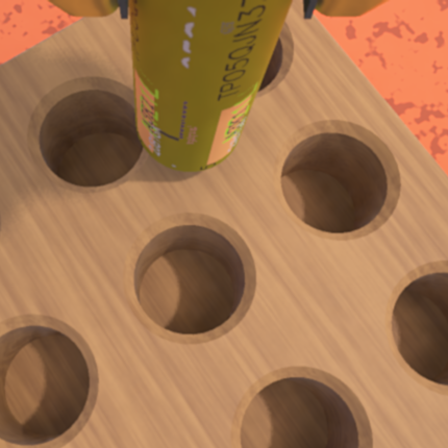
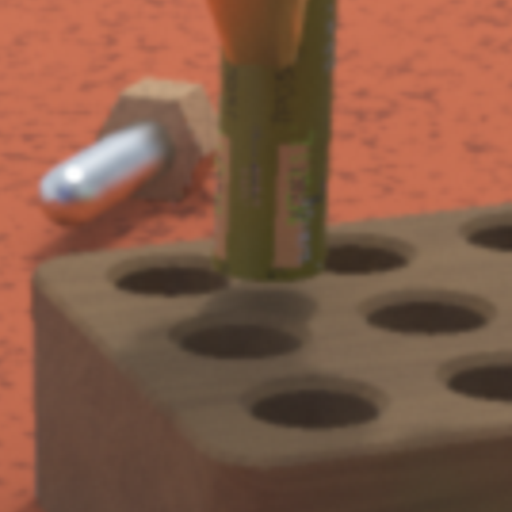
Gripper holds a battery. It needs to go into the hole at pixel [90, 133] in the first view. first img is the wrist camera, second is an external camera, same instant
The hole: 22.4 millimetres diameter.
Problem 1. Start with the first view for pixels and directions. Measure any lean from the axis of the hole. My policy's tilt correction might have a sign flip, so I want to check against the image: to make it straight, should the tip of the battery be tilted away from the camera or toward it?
The tip should be tilted toward the camera.

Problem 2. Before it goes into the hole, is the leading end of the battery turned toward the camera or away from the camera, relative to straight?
away

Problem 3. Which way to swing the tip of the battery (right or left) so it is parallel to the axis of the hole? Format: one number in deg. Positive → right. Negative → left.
+2

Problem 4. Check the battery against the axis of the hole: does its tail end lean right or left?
right

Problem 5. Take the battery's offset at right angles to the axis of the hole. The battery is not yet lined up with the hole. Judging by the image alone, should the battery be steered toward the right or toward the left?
Toward the left

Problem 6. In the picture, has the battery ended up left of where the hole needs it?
No

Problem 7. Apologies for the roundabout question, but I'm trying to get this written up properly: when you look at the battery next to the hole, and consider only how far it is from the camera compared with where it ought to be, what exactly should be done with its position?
Move it farther from the camera

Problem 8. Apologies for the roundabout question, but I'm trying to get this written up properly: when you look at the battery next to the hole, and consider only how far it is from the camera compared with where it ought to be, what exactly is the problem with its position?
It's too close to the camera

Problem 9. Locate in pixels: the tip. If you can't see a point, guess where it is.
(188, 122)

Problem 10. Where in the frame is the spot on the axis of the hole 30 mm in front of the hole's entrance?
(63, 51)

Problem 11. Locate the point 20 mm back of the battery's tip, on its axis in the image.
(197, 70)

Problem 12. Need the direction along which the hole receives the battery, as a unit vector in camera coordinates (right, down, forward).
[-0.01, 0.23, 0.97]

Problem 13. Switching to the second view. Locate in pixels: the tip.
(268, 267)

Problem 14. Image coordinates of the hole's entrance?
(240, 334)

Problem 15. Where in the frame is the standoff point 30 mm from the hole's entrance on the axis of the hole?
(240, 176)

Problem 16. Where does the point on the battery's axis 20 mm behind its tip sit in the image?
(273, 163)

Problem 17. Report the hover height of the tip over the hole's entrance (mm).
6.3

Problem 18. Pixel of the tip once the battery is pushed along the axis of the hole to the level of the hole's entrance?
(268, 299)

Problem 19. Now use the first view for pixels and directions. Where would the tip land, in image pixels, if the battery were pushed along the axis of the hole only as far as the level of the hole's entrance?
(188, 136)

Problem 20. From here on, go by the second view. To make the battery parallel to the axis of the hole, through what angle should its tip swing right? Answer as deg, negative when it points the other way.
+2

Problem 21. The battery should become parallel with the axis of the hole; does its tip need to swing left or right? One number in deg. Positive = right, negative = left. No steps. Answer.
+2
